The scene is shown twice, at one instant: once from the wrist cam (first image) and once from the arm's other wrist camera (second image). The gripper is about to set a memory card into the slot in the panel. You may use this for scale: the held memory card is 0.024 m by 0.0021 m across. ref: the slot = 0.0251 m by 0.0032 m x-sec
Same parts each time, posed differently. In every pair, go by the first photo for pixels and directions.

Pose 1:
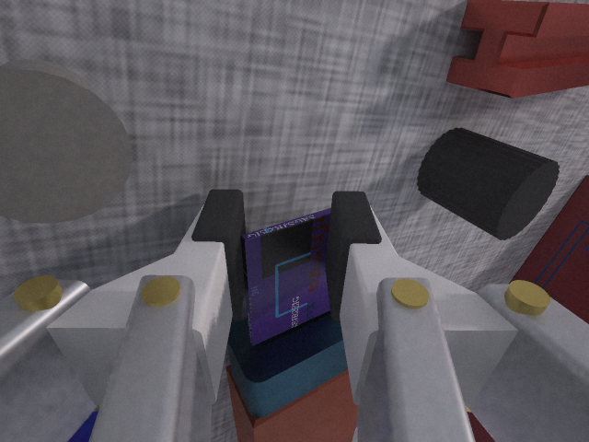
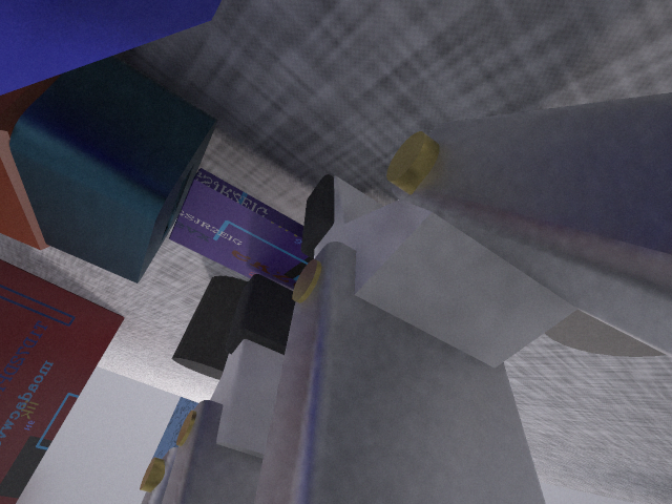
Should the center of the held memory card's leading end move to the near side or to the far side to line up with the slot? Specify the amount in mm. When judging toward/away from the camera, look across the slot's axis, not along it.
far side, 2 mm
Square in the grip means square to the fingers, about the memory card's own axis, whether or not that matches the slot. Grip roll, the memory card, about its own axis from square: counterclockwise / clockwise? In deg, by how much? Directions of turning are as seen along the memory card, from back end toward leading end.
counterclockwise, 29 degrees
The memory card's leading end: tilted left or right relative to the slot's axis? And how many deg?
0 degrees
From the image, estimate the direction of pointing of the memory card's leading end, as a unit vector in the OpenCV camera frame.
[-0.02, 0.82, 0.57]

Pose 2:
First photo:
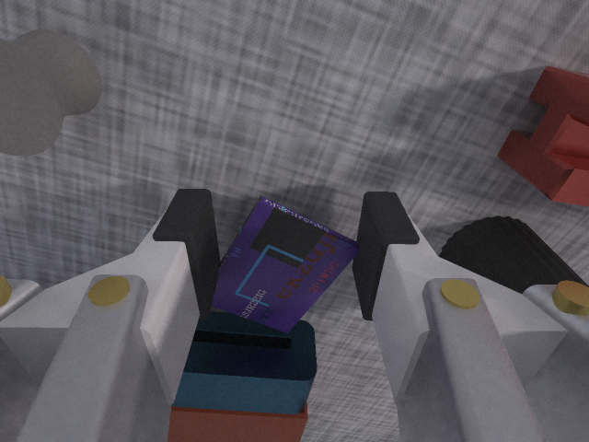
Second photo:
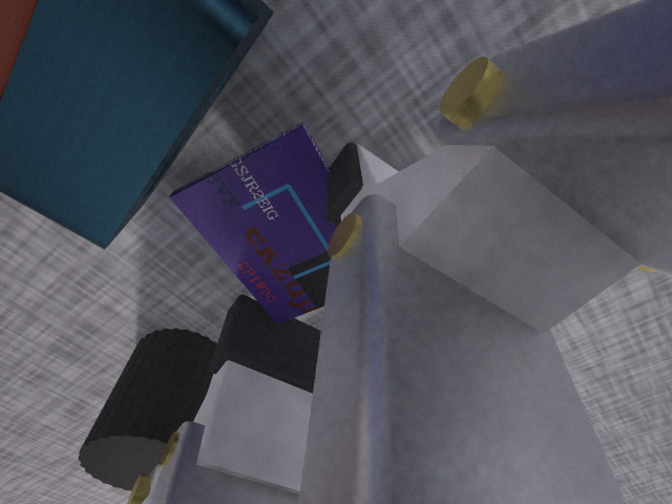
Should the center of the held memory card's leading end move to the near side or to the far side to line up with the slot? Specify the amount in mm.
near side, 2 mm
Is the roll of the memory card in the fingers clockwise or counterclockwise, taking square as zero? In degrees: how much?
0 degrees
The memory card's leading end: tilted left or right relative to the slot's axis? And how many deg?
left, 21 degrees
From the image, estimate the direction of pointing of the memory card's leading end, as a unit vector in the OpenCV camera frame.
[-0.50, 0.72, 0.48]

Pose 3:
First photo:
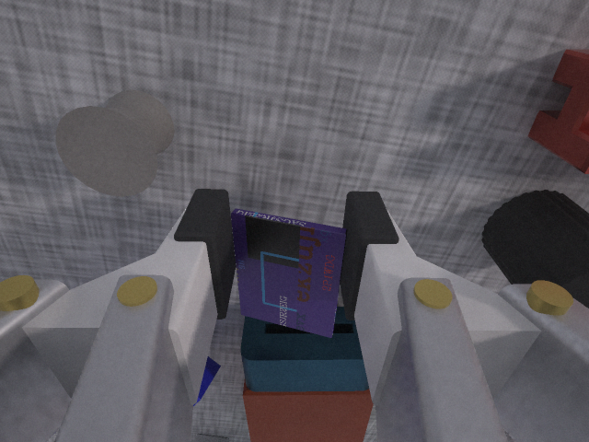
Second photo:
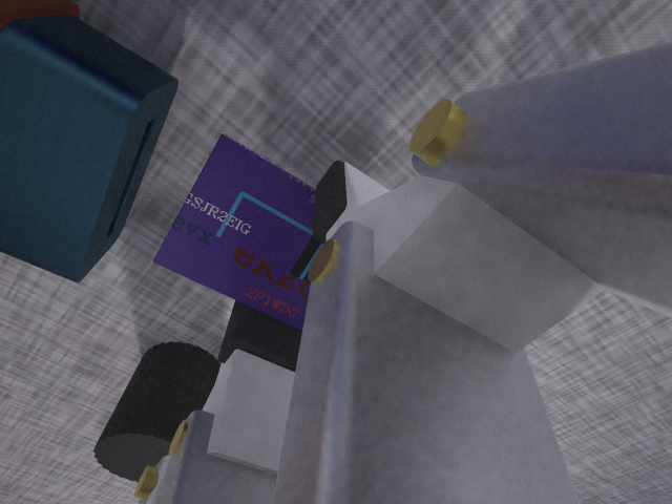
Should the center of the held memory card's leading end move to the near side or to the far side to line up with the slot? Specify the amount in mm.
far side, 6 mm
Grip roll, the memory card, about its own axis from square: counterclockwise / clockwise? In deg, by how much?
clockwise, 17 degrees
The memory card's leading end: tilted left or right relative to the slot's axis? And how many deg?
left, 1 degree
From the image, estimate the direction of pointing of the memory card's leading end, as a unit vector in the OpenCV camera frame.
[-0.02, 0.82, 0.57]

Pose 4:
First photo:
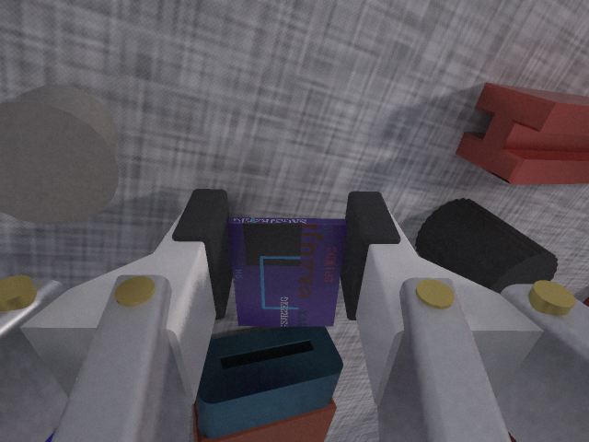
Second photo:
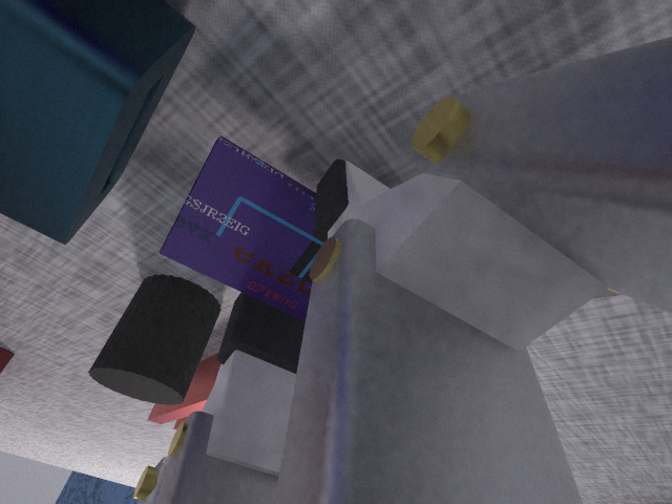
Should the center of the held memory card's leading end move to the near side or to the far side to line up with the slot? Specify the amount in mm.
near side, 2 mm
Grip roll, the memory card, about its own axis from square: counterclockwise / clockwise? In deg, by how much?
0 degrees
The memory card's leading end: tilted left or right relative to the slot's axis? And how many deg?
right, 7 degrees
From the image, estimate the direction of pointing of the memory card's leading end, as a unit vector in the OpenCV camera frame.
[-0.02, 0.82, 0.57]

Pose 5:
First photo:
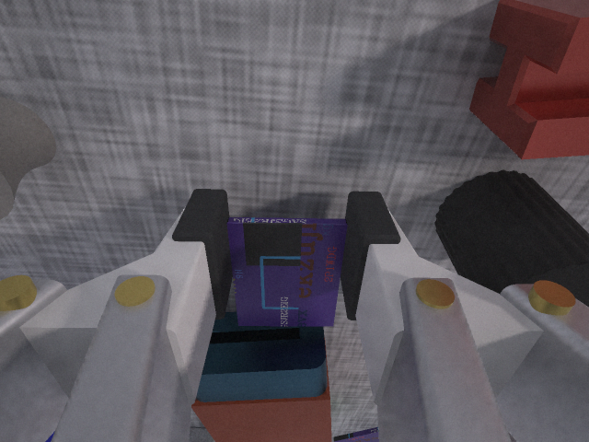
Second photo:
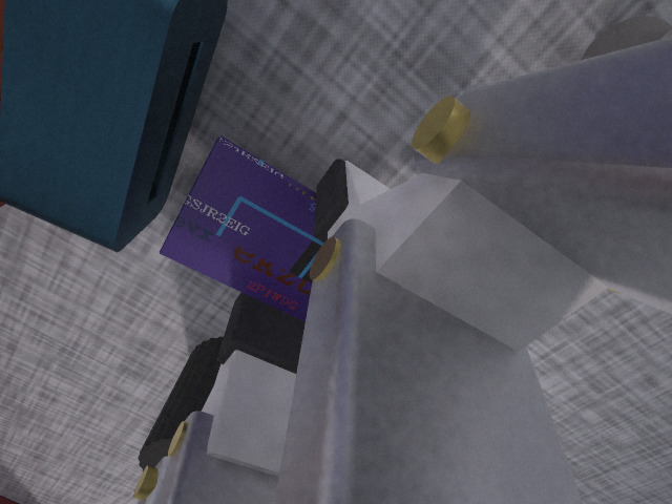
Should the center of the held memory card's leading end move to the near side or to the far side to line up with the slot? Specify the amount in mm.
far side, 3 mm
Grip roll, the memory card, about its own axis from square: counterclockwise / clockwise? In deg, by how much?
0 degrees
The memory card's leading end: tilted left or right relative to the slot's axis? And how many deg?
left, 7 degrees
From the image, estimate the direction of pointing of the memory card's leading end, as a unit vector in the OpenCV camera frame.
[-0.02, 0.82, 0.57]

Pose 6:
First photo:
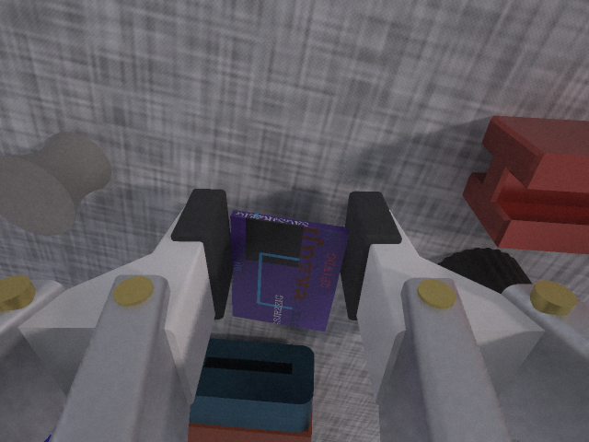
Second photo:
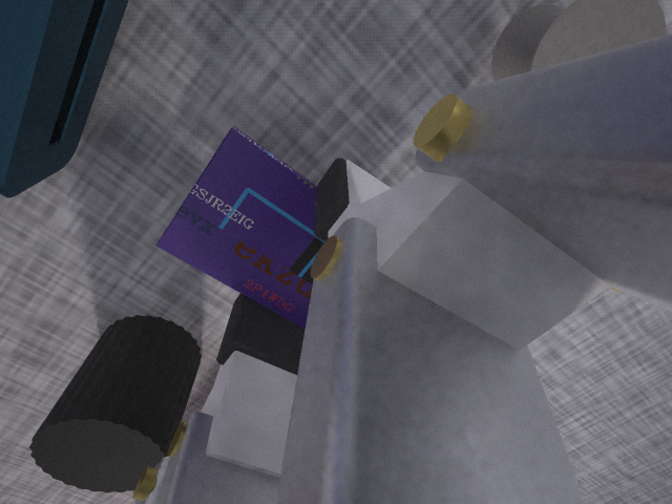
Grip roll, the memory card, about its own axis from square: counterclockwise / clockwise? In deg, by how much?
clockwise, 8 degrees
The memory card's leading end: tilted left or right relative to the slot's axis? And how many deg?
left, 4 degrees
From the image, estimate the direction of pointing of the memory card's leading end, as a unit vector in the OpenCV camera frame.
[-0.10, 0.80, 0.59]
